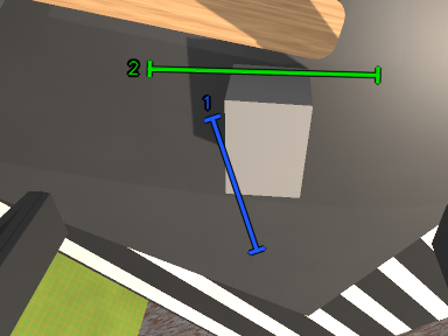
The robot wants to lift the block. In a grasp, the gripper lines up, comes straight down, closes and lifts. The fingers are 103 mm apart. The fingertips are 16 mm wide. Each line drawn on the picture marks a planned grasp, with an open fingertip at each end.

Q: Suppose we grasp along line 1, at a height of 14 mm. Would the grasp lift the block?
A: No.
